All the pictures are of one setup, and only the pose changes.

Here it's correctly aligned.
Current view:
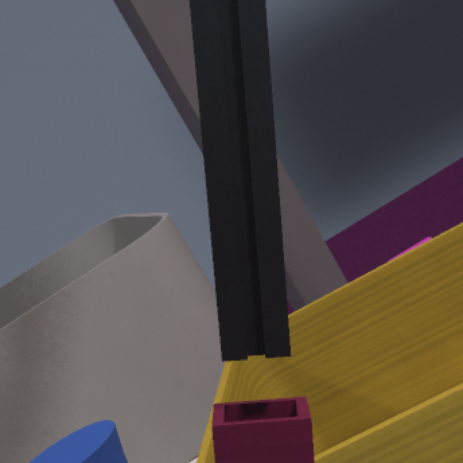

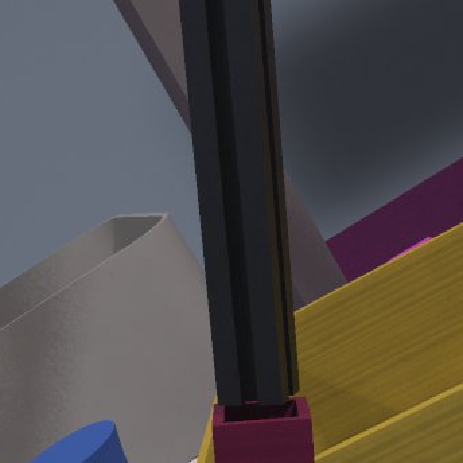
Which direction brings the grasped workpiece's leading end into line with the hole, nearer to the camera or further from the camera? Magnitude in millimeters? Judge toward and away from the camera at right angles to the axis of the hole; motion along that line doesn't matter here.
nearer, 1 mm

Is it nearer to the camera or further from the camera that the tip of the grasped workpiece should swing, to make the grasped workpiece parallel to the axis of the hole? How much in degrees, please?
further, 1 deg

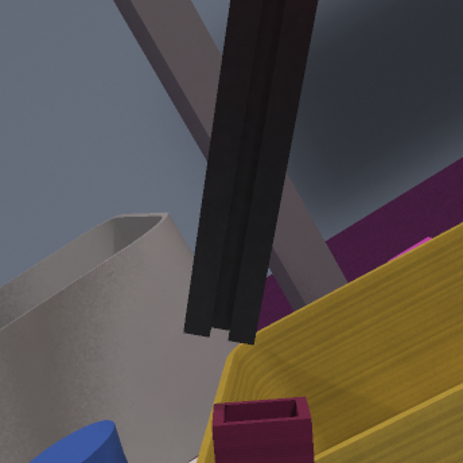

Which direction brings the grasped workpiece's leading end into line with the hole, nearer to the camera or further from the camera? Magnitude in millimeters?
further, 4 mm

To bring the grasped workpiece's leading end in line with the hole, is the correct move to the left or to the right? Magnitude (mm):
right, 5 mm

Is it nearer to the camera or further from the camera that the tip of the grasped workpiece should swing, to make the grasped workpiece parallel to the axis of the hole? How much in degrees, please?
nearer, 22 deg

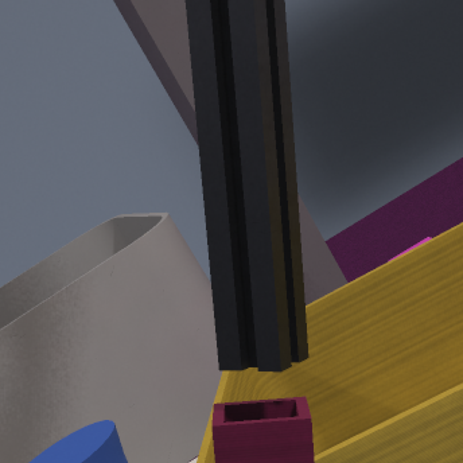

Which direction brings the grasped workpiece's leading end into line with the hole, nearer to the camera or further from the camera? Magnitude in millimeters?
further, 1 mm

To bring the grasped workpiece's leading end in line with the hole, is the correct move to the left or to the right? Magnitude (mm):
left, 1 mm

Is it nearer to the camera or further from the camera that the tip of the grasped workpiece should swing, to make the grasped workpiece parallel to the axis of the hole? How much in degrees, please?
0 deg

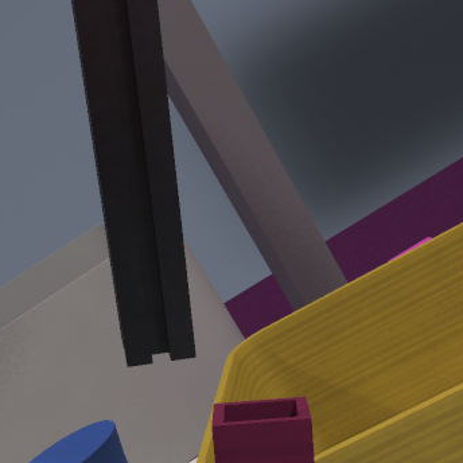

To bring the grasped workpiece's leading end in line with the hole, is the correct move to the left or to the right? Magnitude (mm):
right, 14 mm

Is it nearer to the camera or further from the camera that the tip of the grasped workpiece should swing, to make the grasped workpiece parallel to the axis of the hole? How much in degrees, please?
nearer, 17 deg

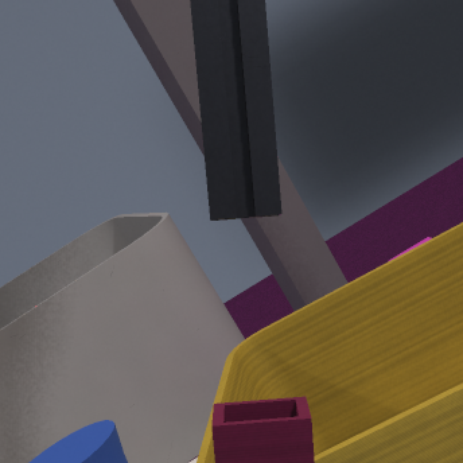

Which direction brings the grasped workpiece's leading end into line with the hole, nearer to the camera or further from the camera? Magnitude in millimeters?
0 mm

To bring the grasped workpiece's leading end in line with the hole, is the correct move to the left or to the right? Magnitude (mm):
0 mm

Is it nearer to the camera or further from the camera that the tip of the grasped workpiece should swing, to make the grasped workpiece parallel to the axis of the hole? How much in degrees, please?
further, 5 deg

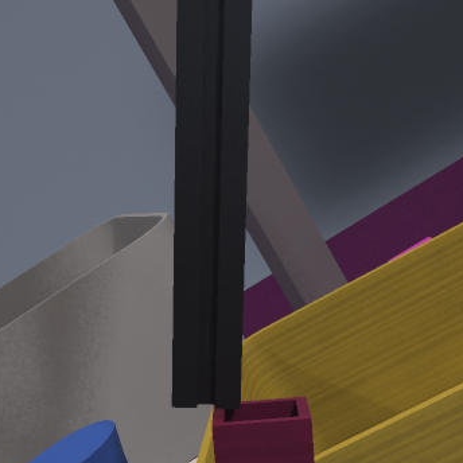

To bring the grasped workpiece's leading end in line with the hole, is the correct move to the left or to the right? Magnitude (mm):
right, 8 mm

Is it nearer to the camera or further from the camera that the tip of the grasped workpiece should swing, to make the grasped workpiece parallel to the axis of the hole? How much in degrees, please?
further, 2 deg

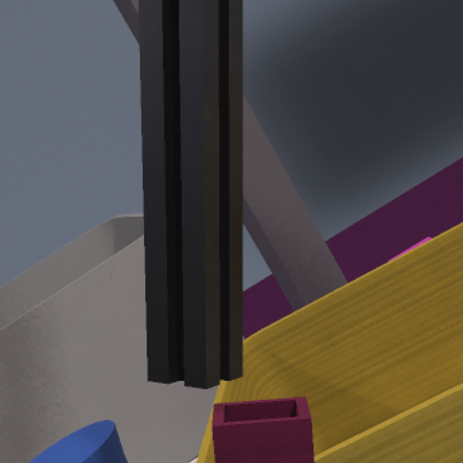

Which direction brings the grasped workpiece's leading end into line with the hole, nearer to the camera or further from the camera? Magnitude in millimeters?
further, 3 mm

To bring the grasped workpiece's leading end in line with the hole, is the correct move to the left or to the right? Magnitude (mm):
right, 9 mm

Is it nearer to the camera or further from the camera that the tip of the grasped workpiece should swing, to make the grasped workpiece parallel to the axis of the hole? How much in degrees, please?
0 deg
